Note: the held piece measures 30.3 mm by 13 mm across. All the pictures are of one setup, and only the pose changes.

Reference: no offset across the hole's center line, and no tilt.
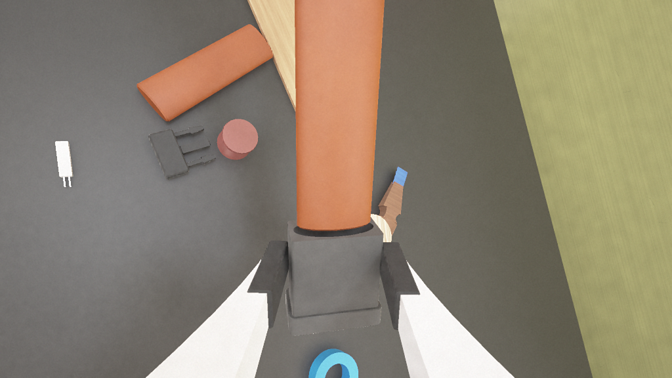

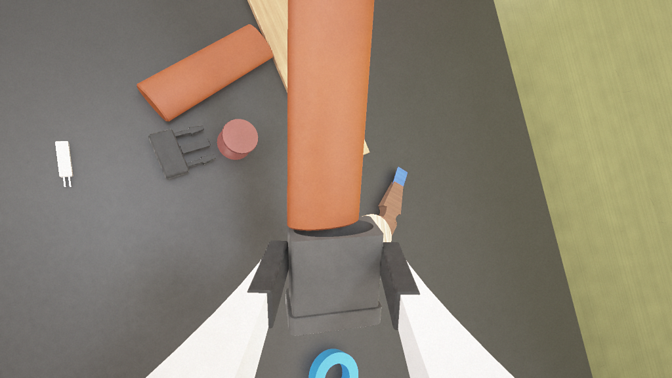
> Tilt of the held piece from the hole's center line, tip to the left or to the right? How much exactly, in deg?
1 degree left

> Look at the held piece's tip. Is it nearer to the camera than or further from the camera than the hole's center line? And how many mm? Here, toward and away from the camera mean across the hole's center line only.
0.1 mm further

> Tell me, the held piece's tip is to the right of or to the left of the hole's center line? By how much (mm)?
4.2 mm left
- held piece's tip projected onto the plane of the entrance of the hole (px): [323, 227]
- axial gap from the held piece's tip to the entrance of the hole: 1.6 mm

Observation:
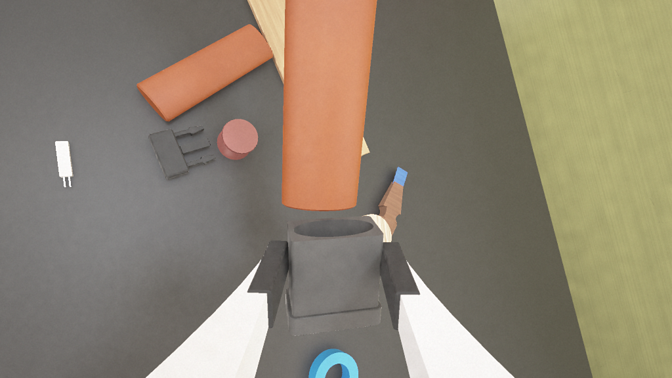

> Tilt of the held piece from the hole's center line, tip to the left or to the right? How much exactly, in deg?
3 degrees left

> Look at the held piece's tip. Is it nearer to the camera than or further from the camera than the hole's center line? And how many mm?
2.4 mm further

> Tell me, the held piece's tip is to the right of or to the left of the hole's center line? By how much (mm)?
6.2 mm left
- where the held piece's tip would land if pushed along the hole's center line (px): [319, 224]
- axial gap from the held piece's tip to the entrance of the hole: 8.7 mm

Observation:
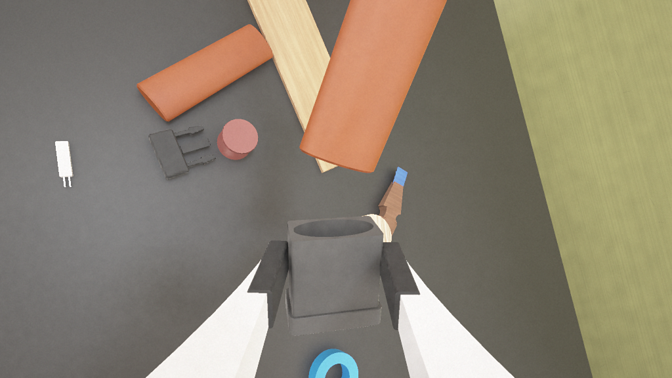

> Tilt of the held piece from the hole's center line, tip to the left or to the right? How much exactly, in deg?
19 degrees left

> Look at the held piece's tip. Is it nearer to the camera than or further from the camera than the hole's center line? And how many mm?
2.6 mm nearer

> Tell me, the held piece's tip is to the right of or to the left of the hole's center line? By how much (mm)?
0.3 mm right
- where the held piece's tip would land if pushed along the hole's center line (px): [334, 230]
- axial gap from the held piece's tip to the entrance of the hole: 28.4 mm

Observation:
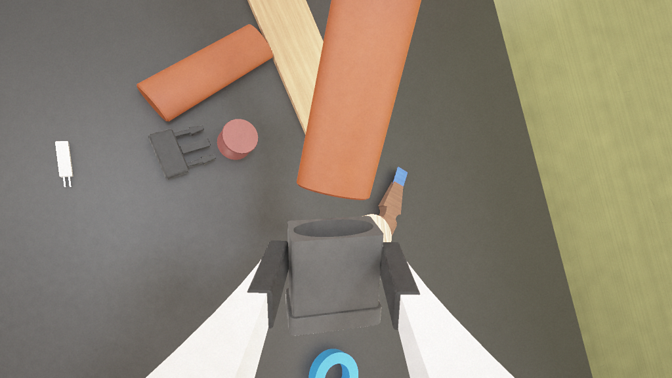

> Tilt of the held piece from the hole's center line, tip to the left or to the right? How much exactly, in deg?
11 degrees left

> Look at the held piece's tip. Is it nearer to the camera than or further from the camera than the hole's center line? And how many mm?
3.8 mm further

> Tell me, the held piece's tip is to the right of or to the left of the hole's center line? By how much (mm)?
0.9 mm left
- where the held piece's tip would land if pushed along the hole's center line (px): [332, 223]
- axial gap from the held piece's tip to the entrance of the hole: 14.1 mm

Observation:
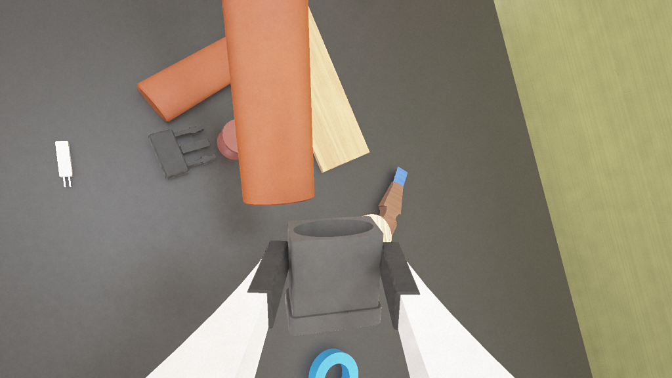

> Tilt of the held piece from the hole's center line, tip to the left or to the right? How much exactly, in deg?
2 degrees right

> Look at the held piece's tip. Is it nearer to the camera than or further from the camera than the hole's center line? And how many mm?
12.7 mm further

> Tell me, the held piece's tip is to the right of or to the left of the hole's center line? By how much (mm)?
22.7 mm left
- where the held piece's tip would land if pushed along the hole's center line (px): [280, 215]
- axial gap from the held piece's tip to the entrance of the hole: 7.2 mm

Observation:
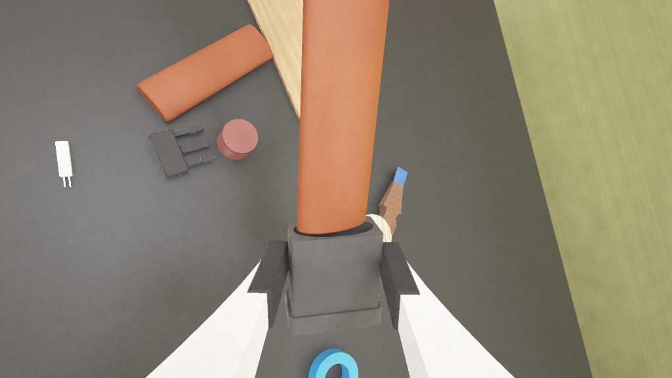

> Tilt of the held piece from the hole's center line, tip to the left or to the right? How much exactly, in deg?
2 degrees left

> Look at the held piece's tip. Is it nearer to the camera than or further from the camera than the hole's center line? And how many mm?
0.7 mm nearer

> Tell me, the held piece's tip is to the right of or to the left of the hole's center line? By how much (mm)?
0.7 mm left
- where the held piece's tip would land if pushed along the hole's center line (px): [332, 228]
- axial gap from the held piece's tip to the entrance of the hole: 1.2 mm

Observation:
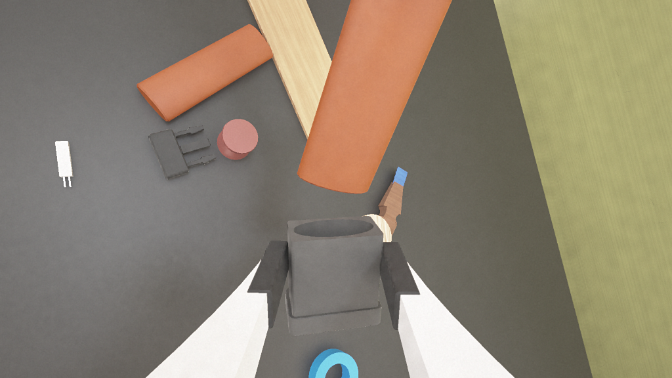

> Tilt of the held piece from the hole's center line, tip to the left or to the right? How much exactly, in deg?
17 degrees left

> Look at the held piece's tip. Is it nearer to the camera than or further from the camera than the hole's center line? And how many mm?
5.0 mm further

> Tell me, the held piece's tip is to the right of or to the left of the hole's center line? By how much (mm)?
1.1 mm left
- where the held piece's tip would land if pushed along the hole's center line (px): [331, 222]
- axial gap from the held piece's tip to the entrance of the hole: 17.3 mm
